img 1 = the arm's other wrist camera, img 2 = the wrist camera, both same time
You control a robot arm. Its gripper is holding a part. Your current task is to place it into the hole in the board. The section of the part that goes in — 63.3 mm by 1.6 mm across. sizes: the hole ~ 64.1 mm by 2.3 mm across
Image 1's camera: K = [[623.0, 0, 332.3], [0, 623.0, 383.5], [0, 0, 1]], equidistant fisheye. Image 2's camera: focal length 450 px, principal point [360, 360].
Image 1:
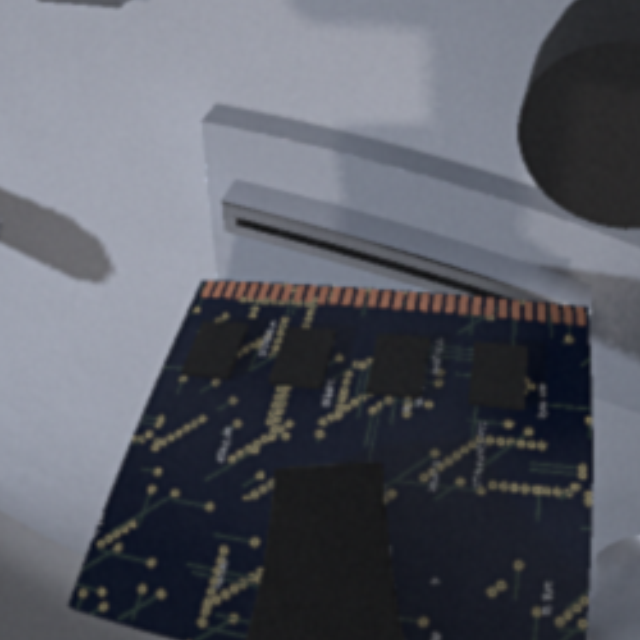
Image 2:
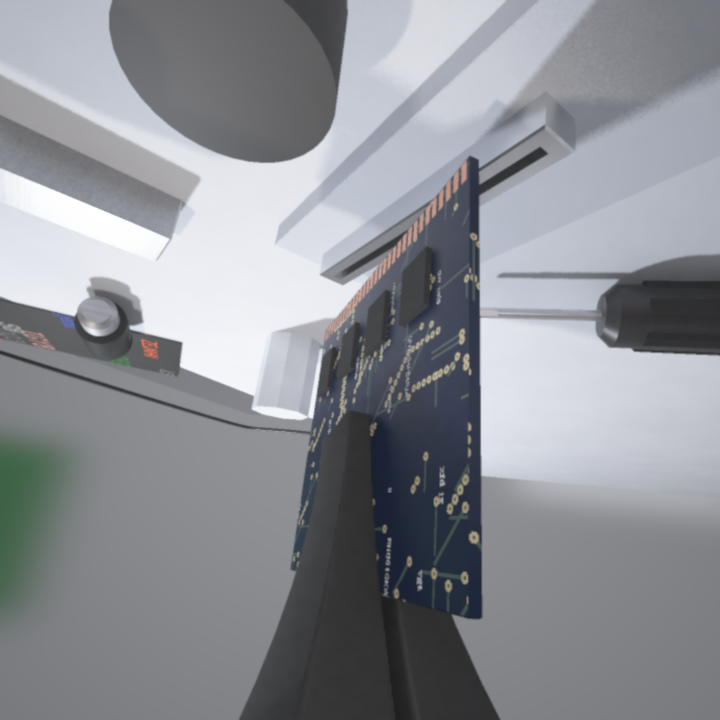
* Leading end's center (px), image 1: [386, 291]
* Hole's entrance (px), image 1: [400, 267]
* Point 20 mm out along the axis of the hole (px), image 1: [368, 353]
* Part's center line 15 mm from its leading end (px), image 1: [369, 367]
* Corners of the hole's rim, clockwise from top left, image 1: [237, 217], [568, 317], [563, 325], [237, 226]
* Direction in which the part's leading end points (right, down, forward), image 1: [0.21, -0.81, 0.54]
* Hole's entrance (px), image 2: [413, 230]
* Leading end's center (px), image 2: [379, 269]
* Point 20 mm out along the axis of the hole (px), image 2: [404, 313]
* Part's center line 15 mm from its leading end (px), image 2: [373, 334]
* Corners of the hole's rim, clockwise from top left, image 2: [334, 275], [537, 147], [546, 155], [341, 279]
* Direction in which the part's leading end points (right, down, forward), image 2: [0.10, -0.91, 0.40]
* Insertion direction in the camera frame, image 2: [0.13, -0.94, 0.30]
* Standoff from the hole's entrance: 12.7 mm
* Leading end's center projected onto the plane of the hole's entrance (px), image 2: [387, 216]
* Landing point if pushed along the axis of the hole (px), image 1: [405, 238]
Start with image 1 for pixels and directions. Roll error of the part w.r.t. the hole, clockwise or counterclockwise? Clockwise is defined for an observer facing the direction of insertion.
Counterclockwise
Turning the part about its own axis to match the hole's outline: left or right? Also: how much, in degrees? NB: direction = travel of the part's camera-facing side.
12.7° right
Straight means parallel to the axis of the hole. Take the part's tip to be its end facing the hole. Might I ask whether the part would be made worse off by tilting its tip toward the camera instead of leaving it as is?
No
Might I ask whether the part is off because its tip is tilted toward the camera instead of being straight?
No
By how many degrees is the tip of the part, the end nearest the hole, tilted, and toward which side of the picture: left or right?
5.7° to the left
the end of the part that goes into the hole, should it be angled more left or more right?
right
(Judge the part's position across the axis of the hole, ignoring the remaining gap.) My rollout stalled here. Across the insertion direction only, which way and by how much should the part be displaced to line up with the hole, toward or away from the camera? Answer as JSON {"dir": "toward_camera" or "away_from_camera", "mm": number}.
{"dir": "away_from_camera", "mm": 7.3}
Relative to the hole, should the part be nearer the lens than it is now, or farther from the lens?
Farther
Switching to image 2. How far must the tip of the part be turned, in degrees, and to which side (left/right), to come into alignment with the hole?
2.0 degrees, right
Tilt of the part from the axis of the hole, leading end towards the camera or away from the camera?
Away
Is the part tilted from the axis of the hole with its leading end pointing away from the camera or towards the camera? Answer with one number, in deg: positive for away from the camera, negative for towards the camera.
5.8
